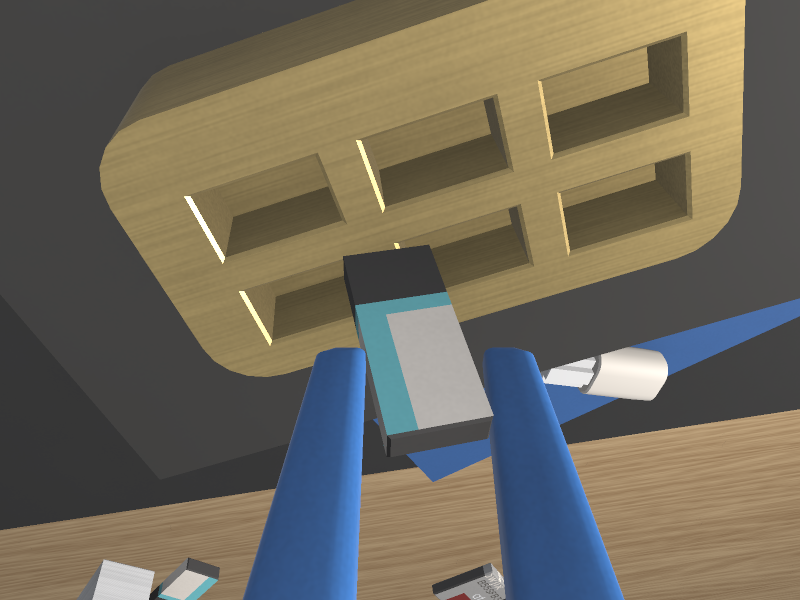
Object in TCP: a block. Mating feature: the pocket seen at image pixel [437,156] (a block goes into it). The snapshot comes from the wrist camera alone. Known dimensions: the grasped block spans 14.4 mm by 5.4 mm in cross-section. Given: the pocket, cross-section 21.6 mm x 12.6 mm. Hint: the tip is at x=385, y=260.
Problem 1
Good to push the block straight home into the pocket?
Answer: No. Tilt the block's tail end 5° left and 12° to the near side, pivoting on its tip. Twist it 17° counterclockwise, as seen from its tail end. Shift the block 12.0 mm right and 13.2 mm to the near side. Then push it straight in.

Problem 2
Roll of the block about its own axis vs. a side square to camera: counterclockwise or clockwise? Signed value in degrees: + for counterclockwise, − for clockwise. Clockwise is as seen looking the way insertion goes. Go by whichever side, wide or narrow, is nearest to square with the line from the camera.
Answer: -13

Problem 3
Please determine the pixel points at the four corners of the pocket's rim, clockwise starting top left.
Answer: x=361, y=142, x=493, y=98, x=509, y=169, x=385, y=208

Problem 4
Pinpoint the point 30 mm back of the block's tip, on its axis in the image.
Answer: x=431, y=409

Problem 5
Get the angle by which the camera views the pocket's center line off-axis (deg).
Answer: 26°

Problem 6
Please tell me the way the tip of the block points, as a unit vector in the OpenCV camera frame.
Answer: [-0.22, -0.72, 0.66]

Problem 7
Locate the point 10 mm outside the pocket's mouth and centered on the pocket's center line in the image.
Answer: x=446, y=185

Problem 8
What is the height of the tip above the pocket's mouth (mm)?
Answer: 6.3 mm

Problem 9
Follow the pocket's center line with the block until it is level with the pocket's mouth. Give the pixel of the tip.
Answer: x=382, y=240

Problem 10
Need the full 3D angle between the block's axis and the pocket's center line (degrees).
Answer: 13°
